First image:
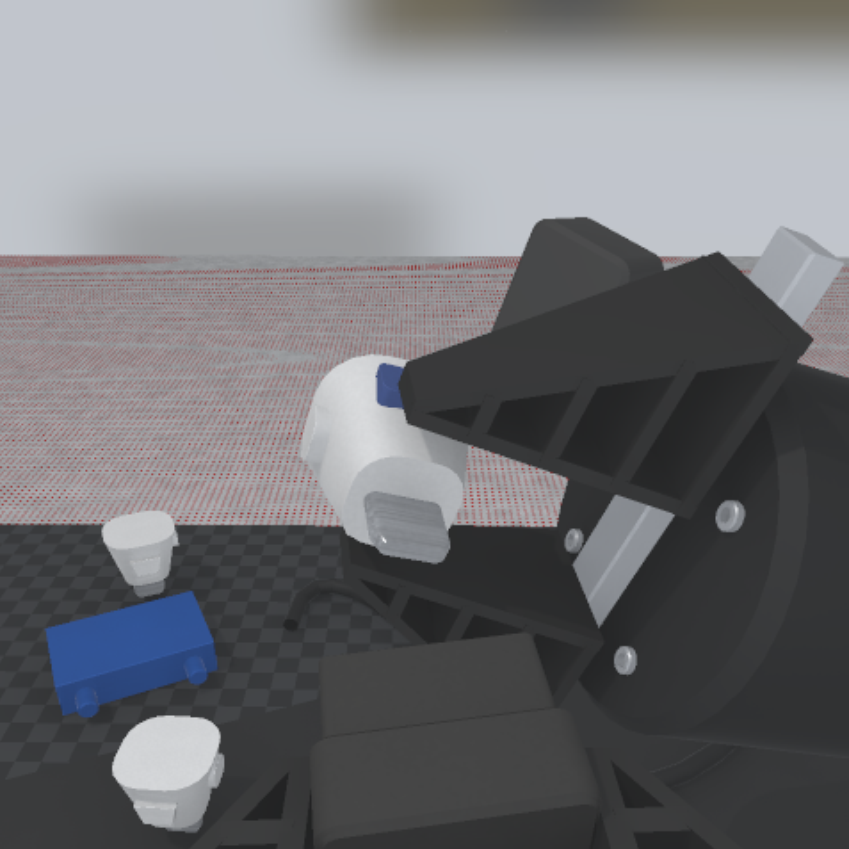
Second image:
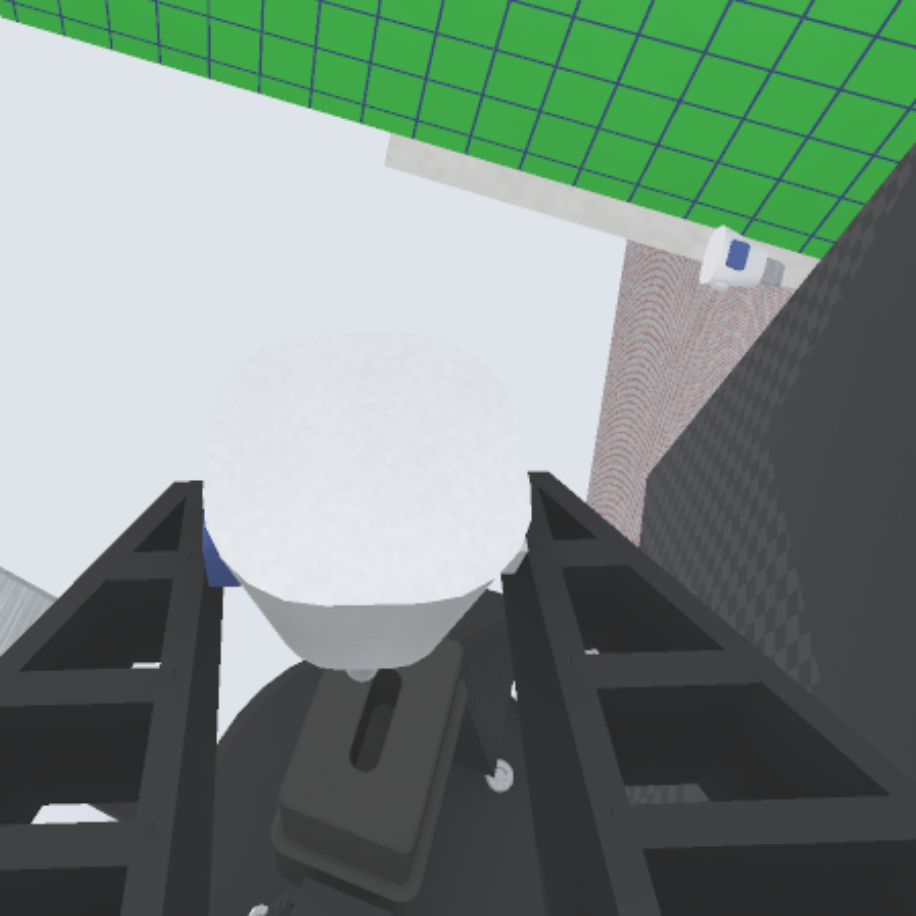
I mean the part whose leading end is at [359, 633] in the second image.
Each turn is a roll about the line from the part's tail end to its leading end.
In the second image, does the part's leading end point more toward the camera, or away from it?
Away
